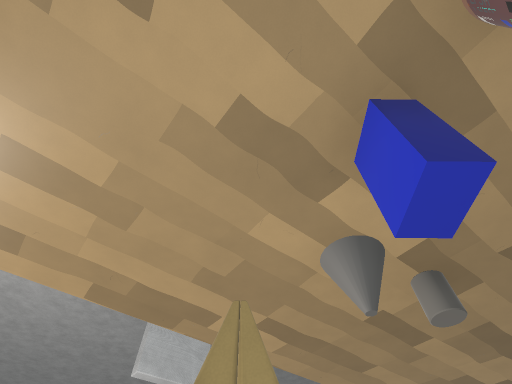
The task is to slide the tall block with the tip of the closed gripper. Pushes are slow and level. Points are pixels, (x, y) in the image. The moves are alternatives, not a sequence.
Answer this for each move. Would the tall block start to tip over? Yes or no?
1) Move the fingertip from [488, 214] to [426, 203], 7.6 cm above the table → Yes
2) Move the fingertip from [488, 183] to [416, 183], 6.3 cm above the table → Yes
